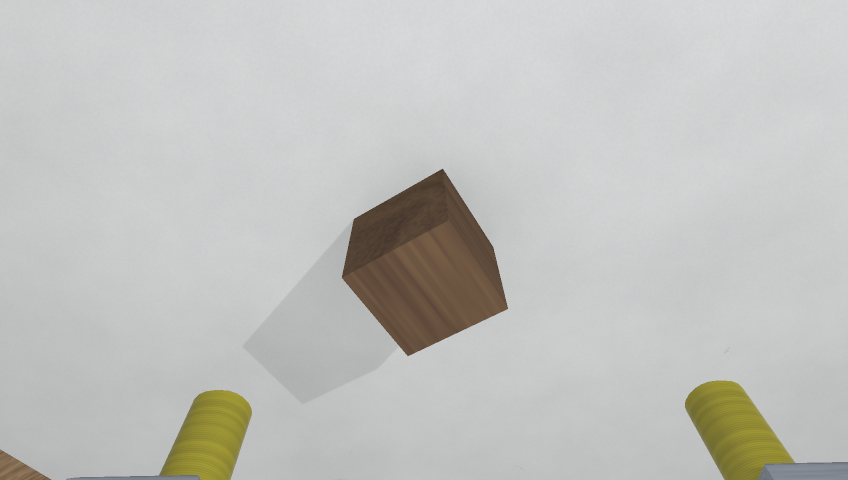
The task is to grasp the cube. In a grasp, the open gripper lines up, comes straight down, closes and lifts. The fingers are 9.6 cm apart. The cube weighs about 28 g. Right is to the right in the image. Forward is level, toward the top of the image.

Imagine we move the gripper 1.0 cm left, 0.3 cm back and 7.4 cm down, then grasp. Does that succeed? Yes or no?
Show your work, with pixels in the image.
Open fingertips: (281, 245) and (561, 240)
Their height above the table: 0.7 cm
Way in: clear.
The fingers overlap it by 2.9 cm from their tips.
Width at the pads: 4.7 cm
Once gripped, the pads press on it about 5° from head-on.
Weight: about 28 g
Center of mass: (425, 260), 0.1 cm horizontally from the middle of where it's gripped
The pads can hold that.
Answer: Yes
